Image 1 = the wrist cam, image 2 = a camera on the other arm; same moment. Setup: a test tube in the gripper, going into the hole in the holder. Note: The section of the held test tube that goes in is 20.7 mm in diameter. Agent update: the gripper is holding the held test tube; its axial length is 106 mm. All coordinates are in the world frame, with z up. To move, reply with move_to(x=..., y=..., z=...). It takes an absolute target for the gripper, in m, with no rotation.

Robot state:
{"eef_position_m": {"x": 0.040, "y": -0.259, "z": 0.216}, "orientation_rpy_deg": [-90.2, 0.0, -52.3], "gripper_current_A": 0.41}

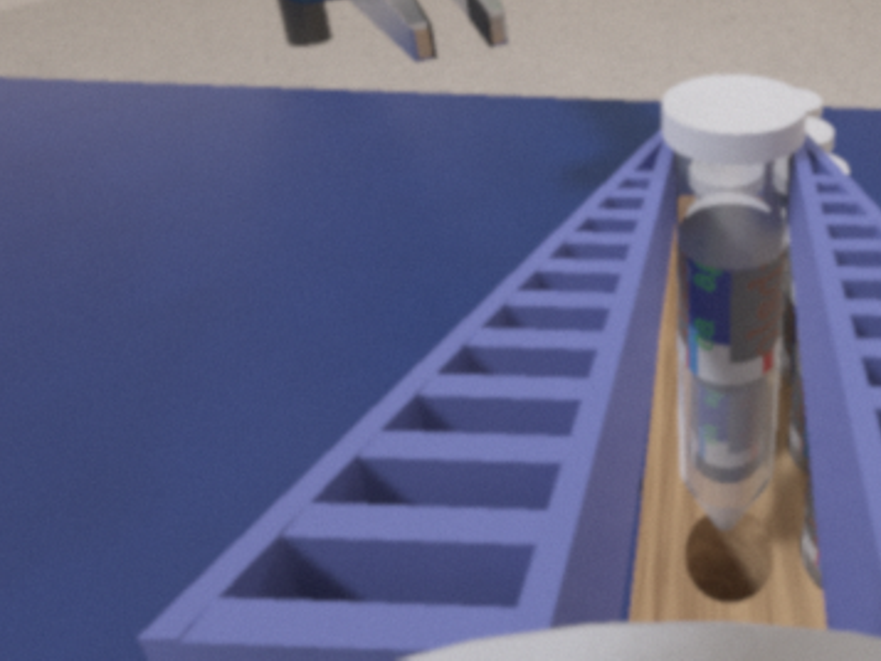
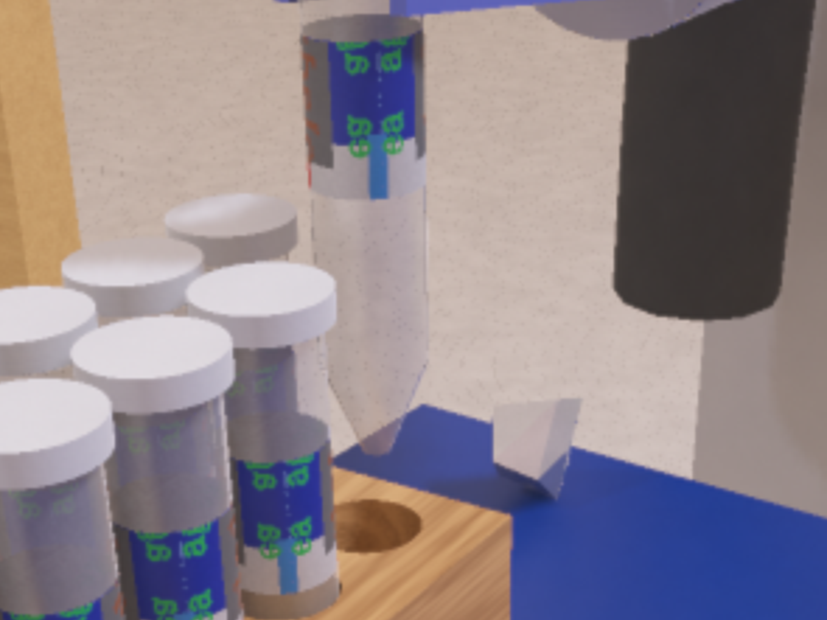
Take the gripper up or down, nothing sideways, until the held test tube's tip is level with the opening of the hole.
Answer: move_to(x=0.040, y=-0.259, z=0.200)
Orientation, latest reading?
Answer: [-90.2, 0.0, -52.3]
